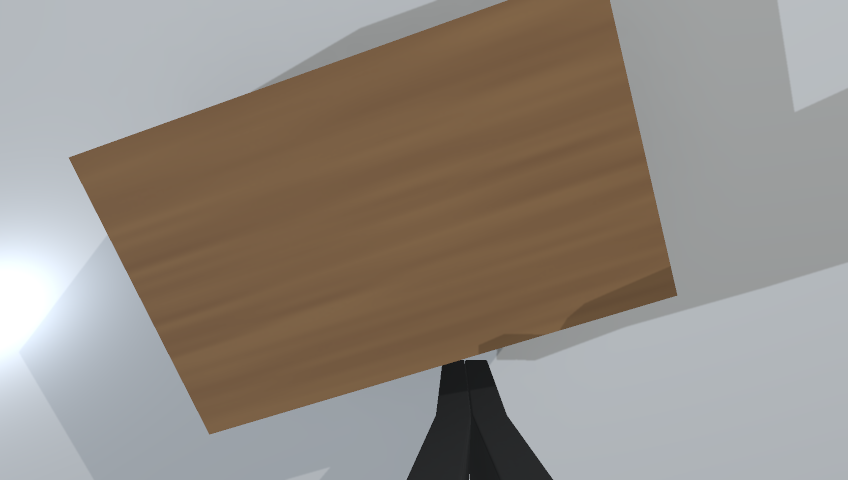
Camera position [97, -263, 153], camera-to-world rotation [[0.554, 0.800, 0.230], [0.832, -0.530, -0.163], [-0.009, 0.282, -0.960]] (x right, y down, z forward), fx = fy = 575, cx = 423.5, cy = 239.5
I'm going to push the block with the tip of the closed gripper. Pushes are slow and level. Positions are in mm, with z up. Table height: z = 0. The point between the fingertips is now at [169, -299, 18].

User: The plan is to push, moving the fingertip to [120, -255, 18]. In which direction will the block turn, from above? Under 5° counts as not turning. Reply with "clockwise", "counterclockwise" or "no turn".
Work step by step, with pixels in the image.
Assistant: The push goes from [463, 389] to [512, 138].
In the image, it goes mostly up.
The center of mass is at [391, 198]. Projected to the push's height, it's at [393, 191].
The push's line passes right of the center of mass.
Pushing up, right of the center of mass, turns it counterclockwise.
Answer: counterclockwise
